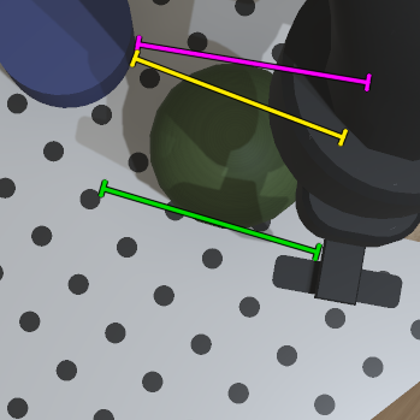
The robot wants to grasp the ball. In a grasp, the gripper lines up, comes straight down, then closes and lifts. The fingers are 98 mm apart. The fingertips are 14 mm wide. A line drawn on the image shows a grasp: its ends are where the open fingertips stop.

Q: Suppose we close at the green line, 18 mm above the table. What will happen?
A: It slips out as the fingers close.
